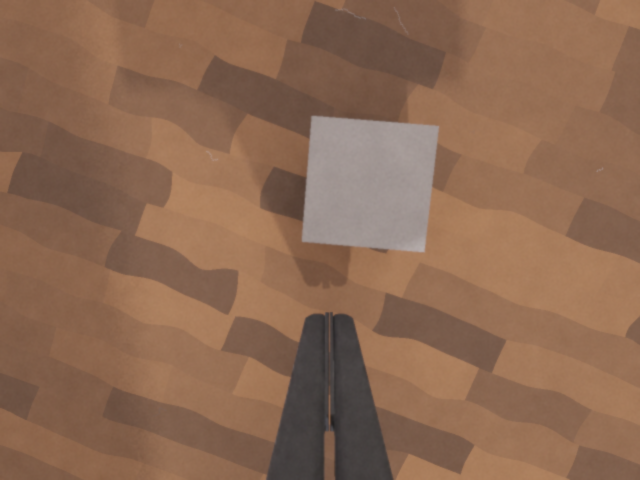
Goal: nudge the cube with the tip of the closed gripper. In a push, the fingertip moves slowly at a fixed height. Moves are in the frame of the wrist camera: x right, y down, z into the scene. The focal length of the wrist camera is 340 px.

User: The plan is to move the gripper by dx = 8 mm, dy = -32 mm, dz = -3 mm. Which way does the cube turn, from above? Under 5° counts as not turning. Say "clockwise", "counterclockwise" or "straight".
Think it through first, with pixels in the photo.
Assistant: The push goes from (329, 321) to (355, 216).
In the photo, it goes mostly up.
The center of mass is at (362, 188).
The push's line passes through the center of mass.
Pushing up, through the center of mass, slides it with almost no turn.
Answer: straight

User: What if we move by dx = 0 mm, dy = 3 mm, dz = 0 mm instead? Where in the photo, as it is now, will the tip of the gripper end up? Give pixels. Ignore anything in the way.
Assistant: (328, 333)

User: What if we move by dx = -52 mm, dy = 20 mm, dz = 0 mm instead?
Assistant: (158, 387)
